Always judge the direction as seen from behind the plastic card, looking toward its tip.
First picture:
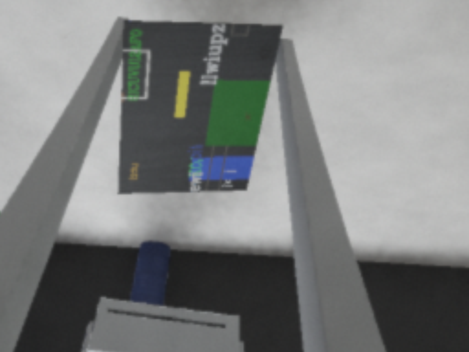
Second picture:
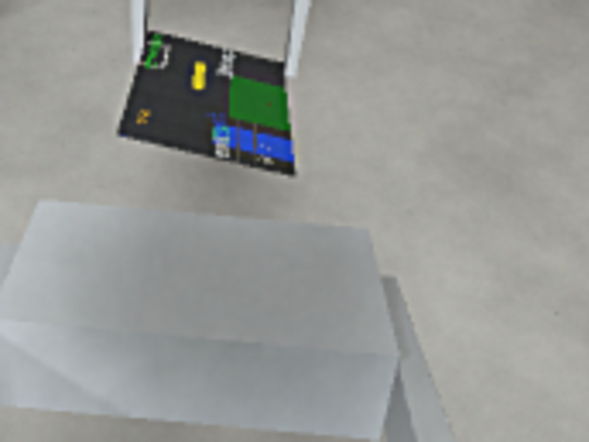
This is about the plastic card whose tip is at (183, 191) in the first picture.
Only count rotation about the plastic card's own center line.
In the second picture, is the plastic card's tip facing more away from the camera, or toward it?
toward
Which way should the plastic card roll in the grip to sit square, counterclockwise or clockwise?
clockwise
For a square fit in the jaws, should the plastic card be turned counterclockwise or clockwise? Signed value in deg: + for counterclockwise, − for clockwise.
-10
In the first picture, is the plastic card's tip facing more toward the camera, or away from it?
away
